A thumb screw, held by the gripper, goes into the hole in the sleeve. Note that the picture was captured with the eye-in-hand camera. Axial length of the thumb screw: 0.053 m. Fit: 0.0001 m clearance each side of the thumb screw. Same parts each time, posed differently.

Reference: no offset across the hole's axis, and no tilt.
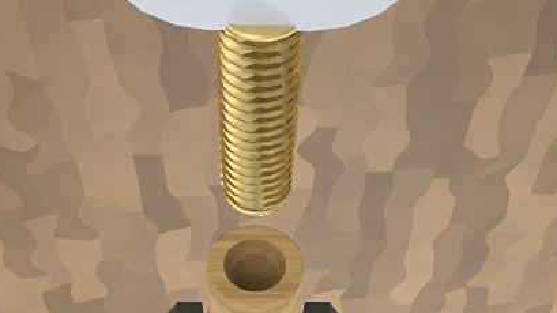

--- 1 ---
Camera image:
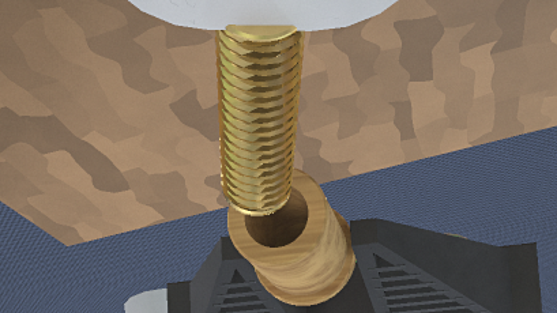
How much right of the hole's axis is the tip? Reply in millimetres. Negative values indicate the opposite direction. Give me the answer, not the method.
0.0
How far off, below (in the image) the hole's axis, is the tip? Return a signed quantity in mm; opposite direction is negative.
0.0
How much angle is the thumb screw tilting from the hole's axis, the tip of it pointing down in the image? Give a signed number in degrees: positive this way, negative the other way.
+19

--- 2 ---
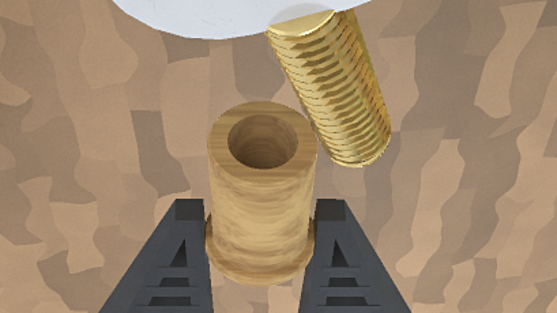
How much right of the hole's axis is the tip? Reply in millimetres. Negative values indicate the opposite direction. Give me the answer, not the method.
+13.4
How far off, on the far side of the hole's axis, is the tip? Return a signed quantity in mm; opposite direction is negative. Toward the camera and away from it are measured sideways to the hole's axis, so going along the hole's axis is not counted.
-0.2
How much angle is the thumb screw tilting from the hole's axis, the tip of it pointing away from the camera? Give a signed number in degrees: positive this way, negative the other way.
+14

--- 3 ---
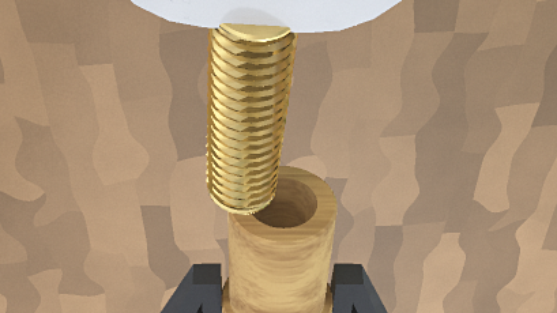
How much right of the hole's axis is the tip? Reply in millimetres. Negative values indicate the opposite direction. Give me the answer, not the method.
-6.0
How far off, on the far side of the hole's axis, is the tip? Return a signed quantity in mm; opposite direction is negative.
-1.5
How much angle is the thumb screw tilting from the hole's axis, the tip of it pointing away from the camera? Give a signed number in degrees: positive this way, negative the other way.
+8

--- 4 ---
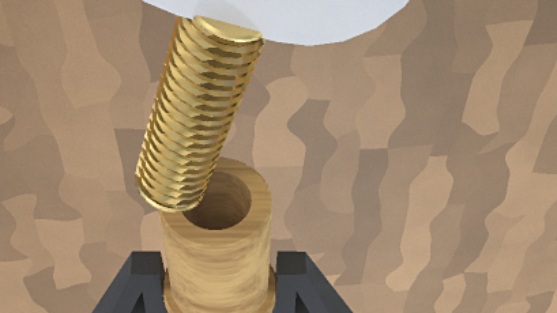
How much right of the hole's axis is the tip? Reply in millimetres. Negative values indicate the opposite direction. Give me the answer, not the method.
-6.2
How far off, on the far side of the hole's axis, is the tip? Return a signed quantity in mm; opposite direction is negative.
+1.3

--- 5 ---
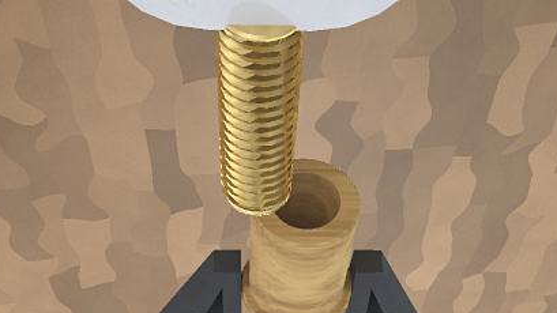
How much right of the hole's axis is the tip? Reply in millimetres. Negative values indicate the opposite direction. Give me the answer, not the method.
-7.1
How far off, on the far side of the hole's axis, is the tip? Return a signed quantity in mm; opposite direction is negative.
-1.6
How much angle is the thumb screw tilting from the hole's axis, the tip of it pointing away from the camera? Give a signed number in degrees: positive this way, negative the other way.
0

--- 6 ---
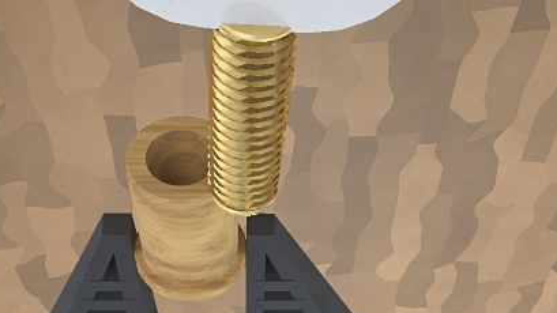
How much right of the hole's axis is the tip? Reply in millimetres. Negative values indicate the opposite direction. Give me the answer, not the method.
+8.5
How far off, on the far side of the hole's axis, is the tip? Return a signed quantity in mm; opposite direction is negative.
-6.4

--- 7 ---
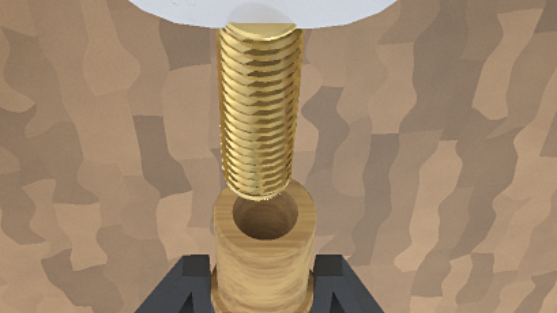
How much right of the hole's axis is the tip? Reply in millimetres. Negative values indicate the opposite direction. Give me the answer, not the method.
-1.4
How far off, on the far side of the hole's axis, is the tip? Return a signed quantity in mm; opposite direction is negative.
-1.2
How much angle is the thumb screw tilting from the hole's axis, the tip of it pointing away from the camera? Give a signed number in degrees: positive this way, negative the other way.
+3
